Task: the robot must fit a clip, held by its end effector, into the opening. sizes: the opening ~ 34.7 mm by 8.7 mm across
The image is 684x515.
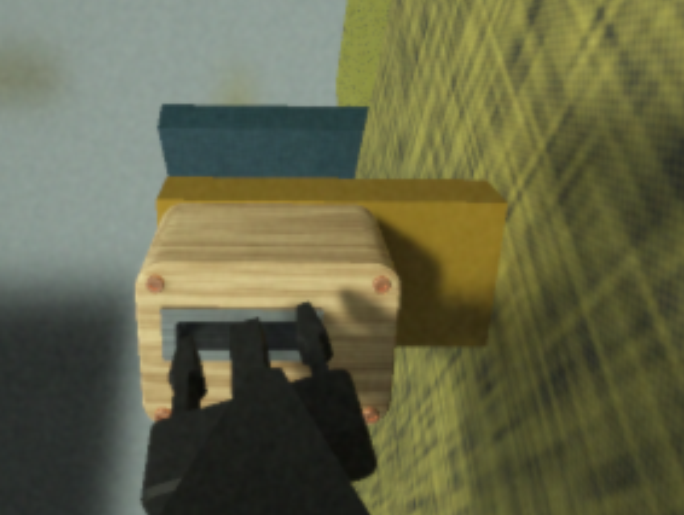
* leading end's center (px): (248, 334)
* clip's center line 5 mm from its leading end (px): (249, 348)
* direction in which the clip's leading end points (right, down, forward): [-0.11, -0.31, 0.95]
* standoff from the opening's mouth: 18.5 mm
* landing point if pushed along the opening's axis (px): (251, 288)
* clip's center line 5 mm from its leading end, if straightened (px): (247, 348)

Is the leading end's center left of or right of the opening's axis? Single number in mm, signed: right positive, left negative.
1.5

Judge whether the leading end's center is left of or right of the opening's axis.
right

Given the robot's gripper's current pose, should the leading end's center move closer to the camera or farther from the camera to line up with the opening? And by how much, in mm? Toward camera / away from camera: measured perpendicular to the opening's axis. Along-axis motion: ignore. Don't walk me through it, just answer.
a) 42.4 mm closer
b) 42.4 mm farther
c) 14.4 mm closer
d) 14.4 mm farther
d

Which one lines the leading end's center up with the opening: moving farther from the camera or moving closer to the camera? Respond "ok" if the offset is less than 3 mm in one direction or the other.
farther

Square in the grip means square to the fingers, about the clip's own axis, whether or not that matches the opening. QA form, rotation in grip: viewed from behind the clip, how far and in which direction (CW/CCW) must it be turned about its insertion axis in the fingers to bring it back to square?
15° CW

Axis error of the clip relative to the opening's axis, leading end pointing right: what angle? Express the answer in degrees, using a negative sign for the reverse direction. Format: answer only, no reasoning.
-5

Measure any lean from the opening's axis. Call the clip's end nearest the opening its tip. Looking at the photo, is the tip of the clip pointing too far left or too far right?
It's pointing too far left.

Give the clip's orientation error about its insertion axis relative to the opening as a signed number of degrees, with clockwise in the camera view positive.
-15°

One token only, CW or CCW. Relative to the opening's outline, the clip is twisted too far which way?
CCW
